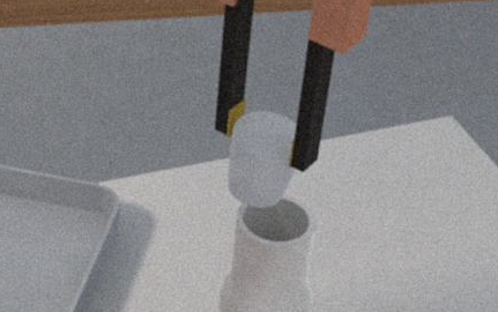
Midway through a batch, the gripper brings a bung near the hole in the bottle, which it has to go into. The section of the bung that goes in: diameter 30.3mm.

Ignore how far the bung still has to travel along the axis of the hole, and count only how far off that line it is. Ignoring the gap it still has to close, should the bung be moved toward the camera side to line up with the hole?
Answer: Yes

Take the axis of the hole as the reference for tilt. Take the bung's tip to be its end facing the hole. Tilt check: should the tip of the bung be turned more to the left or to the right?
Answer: right

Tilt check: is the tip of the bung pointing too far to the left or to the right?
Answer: left

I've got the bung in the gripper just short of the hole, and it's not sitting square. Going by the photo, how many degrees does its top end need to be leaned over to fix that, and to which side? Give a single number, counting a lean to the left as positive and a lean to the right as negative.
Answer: 6°

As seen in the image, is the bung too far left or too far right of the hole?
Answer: Too far left

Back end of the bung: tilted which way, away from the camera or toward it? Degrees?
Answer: Toward the camera, 4°

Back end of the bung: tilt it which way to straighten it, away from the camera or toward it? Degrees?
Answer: Away from the camera, 4°

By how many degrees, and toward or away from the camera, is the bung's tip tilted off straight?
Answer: 4 degrees, away from the camera.
